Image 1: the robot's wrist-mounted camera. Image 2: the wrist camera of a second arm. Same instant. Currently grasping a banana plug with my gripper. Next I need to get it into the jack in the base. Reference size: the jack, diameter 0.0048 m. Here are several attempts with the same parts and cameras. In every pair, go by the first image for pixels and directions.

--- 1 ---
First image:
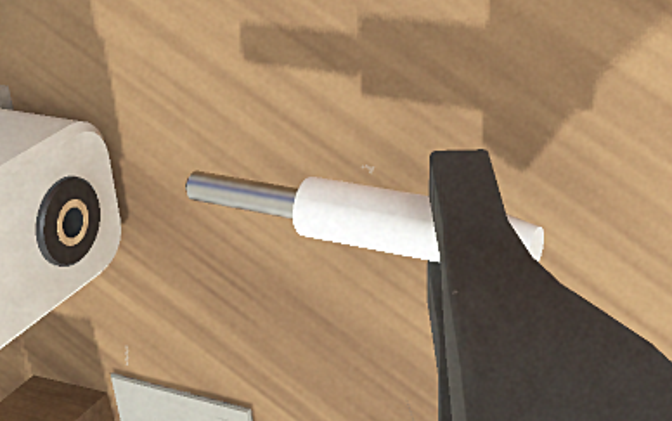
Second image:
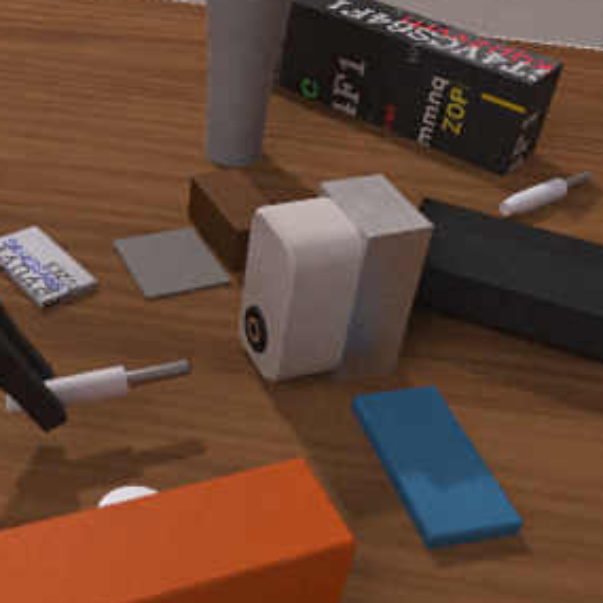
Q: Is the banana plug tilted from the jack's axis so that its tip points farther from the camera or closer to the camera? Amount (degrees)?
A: 0.0°

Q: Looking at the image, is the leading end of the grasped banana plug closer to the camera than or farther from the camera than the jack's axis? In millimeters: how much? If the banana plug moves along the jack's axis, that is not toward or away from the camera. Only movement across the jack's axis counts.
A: 6.3 mm closer

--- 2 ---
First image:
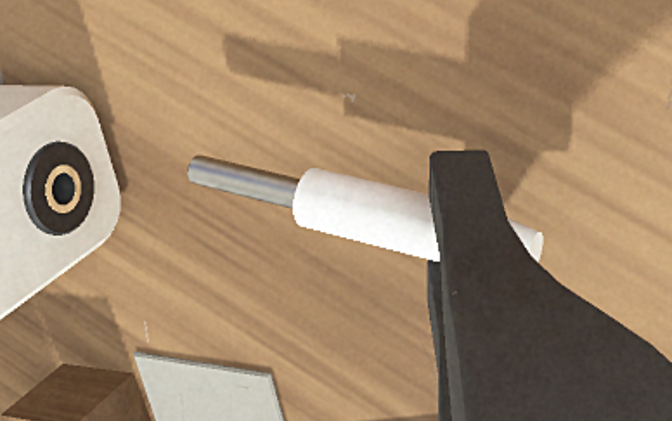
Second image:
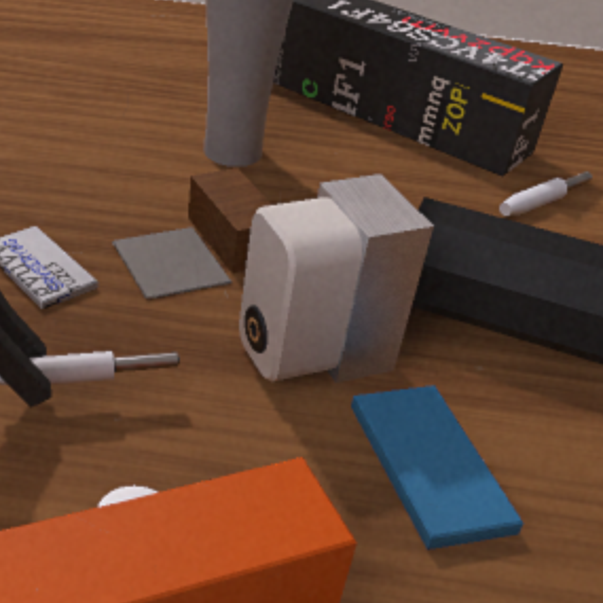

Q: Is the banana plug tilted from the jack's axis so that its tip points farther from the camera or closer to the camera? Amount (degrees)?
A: 5.2° closer

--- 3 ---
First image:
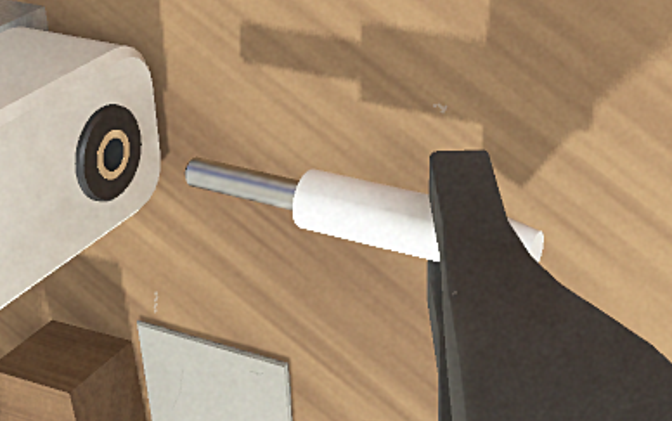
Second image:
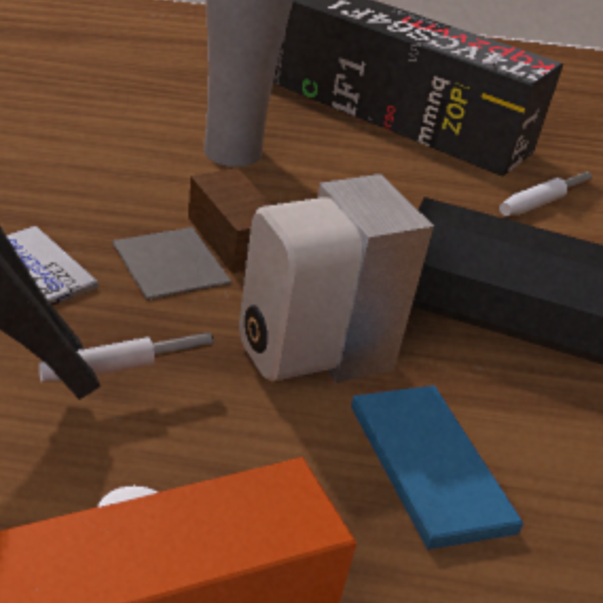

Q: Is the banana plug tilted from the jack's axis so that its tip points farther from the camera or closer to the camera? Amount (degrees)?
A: 0.0°

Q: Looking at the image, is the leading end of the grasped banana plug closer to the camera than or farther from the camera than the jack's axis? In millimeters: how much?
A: 0.2 mm farther

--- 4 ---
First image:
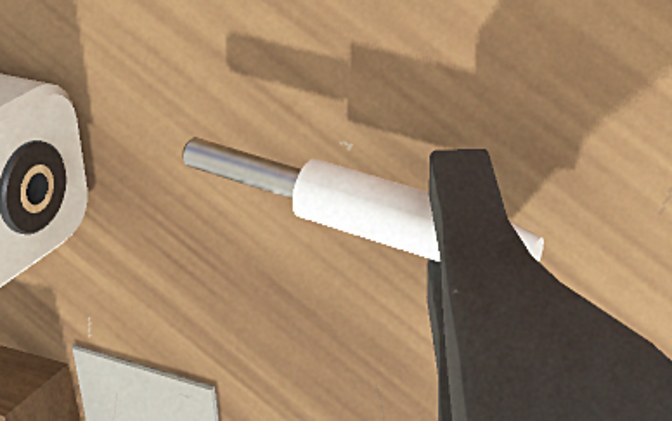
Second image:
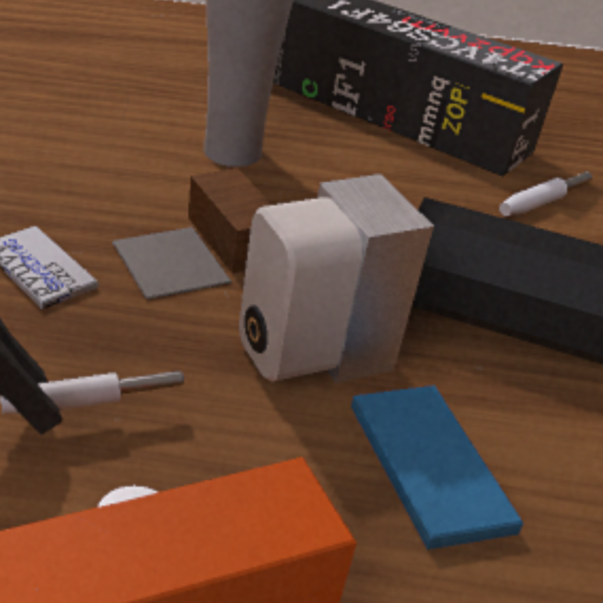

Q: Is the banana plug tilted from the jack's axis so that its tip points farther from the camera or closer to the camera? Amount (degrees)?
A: 2.4° closer

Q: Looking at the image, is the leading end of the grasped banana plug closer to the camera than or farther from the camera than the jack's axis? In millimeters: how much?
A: 2.0 mm closer

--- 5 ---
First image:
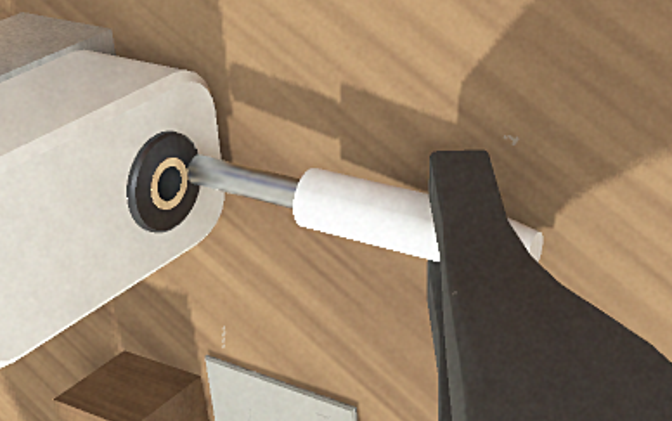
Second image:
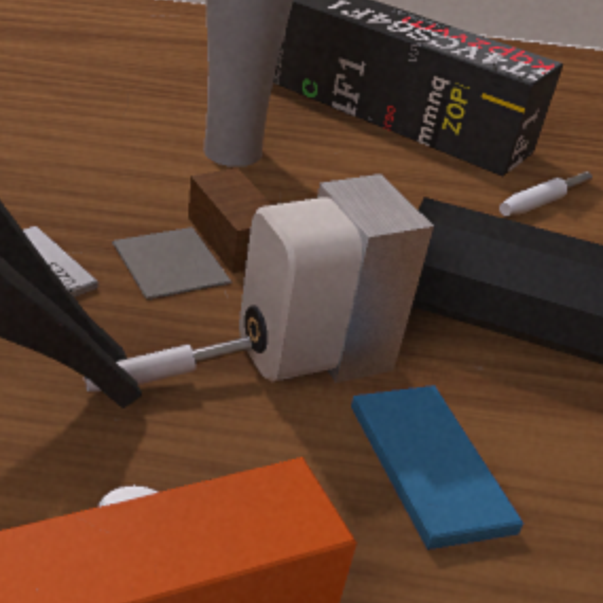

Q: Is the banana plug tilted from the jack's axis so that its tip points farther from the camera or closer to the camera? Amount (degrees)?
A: 6.2° closer

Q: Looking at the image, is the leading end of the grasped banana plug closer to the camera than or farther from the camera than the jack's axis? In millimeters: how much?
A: 3.6 mm farther

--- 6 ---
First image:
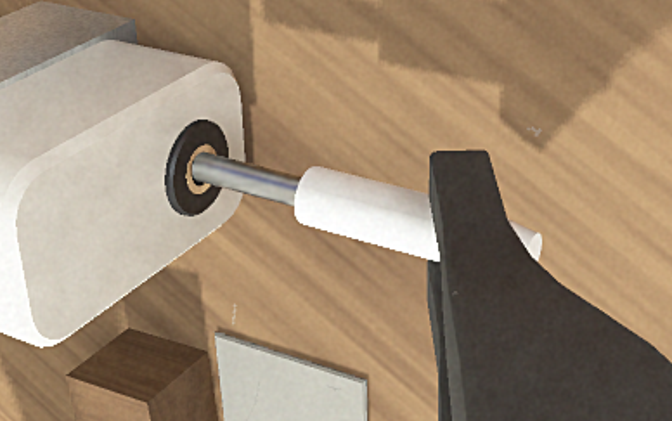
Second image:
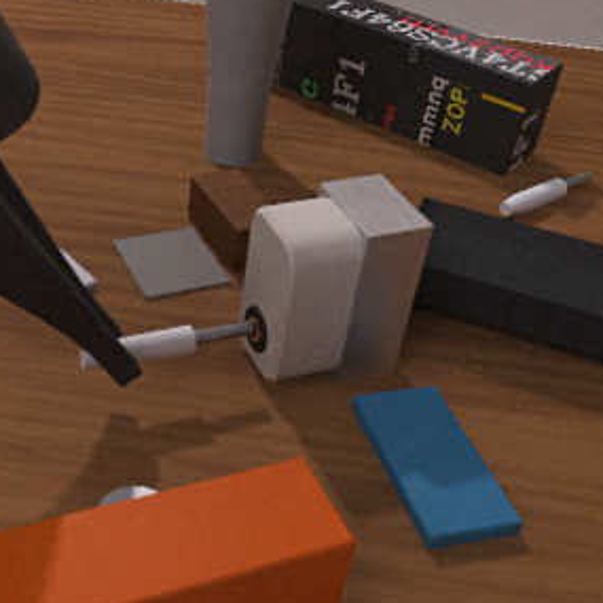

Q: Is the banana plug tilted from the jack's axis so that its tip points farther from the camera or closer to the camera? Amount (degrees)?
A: 0.0°

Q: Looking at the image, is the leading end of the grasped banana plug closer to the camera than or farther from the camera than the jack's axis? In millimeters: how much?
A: 4.3 mm closer
